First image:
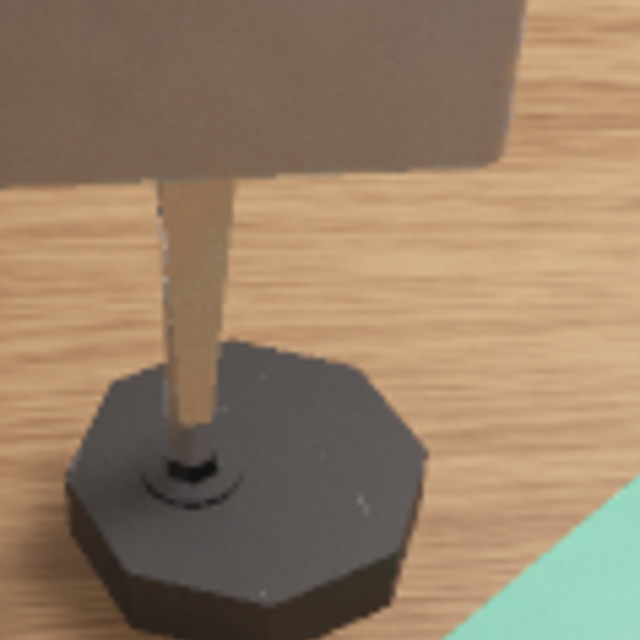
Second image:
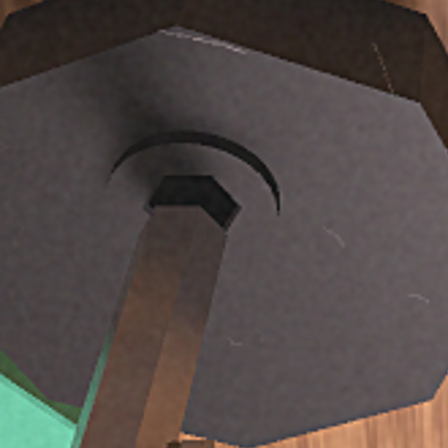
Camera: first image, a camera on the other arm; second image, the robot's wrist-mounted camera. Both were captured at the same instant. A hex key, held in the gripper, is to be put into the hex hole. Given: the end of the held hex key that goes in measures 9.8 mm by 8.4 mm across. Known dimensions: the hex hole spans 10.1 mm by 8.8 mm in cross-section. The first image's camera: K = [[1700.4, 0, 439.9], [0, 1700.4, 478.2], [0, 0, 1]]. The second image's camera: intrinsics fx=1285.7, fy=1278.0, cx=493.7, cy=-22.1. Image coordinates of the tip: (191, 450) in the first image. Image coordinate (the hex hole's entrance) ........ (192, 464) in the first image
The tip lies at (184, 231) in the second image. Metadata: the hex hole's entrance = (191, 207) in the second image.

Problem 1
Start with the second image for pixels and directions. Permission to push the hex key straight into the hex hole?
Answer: Yes. It's lined up and straight, so guide it straight in.
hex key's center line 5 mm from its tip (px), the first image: (190, 432)
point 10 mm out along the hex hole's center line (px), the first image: (191, 427)
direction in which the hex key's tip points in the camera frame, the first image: [-0.09, 0.67, 0.73]
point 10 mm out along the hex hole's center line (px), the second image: (173, 273)
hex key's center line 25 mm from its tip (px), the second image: (130, 420)
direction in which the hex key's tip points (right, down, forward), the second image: [0.00, -0.55, 0.84]
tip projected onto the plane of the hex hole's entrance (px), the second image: (191, 206)
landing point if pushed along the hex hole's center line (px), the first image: (191, 464)
